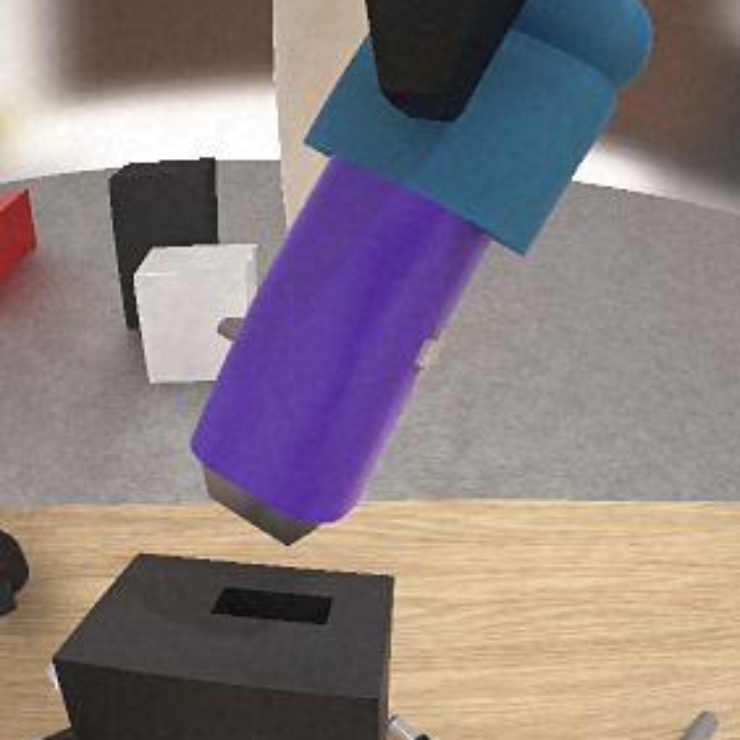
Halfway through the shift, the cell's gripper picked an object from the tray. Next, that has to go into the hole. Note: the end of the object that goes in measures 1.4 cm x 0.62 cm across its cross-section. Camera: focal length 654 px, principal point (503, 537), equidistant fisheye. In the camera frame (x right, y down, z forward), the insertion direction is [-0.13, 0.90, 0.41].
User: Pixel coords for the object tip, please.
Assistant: (257, 515)
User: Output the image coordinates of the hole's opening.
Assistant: (272, 605)
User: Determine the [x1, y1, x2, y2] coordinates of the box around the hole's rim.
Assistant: [209, 587, 334, 625]
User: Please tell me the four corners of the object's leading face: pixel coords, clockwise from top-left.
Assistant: (208, 496), (229, 485), (305, 533), (287, 546)
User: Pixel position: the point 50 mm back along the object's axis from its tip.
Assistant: (492, 69)
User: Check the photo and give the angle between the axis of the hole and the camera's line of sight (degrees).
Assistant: 59 degrees
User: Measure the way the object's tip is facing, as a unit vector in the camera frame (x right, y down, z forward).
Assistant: [-0.50, 0.80, 0.33]
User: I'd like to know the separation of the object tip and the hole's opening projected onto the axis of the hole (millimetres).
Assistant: 13.9 mm
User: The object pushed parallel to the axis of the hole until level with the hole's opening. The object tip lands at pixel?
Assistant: (262, 626)
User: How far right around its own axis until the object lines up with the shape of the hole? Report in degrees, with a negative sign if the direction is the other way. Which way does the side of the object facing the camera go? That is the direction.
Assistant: 13
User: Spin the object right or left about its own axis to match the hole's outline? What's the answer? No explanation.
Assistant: right
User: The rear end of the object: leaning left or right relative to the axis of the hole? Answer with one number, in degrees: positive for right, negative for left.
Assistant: 22
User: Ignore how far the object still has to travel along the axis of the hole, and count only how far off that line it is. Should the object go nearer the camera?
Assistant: No
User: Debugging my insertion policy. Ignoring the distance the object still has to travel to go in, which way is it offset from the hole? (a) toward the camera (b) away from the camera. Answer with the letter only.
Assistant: a
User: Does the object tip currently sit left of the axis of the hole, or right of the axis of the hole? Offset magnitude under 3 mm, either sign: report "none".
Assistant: none
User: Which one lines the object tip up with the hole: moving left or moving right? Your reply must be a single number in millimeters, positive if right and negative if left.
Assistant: 1.4
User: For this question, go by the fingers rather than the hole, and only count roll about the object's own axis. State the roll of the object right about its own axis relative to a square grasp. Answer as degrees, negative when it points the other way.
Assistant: 1
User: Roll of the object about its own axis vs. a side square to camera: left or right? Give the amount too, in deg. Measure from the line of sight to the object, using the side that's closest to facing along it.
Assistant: left, 18 degrees
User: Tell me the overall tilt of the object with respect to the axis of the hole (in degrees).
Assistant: 23 degrees
